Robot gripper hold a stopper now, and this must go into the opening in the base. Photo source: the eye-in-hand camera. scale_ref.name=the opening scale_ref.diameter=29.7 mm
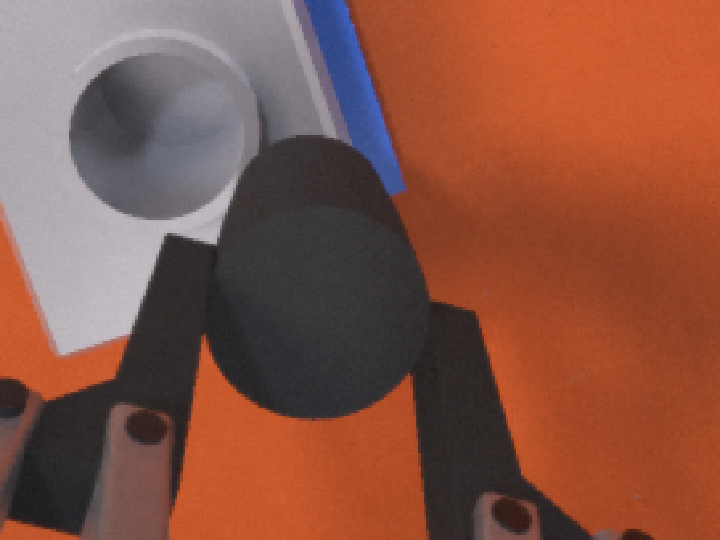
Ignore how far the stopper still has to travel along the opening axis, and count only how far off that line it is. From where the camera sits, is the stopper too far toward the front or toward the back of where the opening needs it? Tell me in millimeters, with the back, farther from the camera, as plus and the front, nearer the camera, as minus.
+7 mm
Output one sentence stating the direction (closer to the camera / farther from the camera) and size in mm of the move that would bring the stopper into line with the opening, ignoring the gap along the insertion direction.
Move it 7 mm closer to the camera.
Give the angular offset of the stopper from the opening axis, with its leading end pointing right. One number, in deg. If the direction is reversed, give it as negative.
0
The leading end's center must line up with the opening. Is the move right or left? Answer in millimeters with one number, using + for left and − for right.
27
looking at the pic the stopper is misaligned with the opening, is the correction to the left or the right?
to the left
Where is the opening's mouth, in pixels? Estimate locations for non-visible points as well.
(156, 137)
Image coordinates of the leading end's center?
(309, 208)
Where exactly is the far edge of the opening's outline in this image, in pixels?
(150, 219)
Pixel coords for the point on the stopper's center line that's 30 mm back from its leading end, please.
(315, 290)
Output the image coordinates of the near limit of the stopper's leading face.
(316, 134)
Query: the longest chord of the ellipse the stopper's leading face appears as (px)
154 px
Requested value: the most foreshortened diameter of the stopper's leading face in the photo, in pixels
145 px
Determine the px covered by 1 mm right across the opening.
5.9
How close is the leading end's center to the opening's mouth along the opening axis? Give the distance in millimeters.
8 mm
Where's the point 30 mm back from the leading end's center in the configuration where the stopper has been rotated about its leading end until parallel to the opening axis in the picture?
(315, 290)
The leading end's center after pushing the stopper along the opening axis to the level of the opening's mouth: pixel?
(307, 190)
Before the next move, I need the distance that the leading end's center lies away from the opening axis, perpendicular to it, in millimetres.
28 mm
